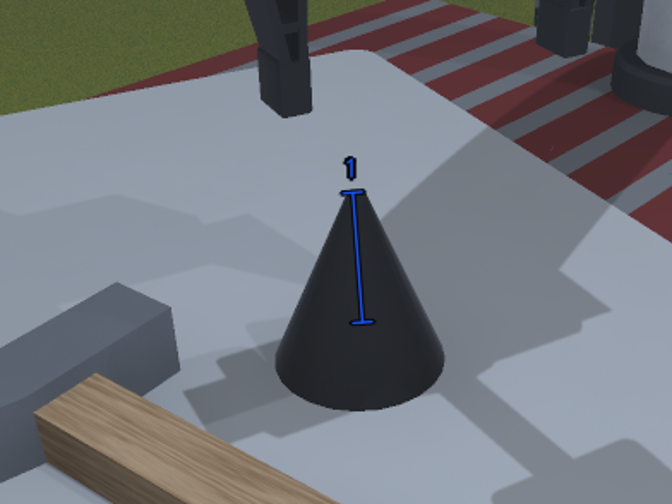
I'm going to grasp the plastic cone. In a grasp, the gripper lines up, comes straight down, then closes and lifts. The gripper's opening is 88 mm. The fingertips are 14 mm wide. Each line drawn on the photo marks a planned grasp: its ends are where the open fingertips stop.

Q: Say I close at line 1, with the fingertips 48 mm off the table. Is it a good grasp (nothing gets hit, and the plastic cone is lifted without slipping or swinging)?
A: Yes.
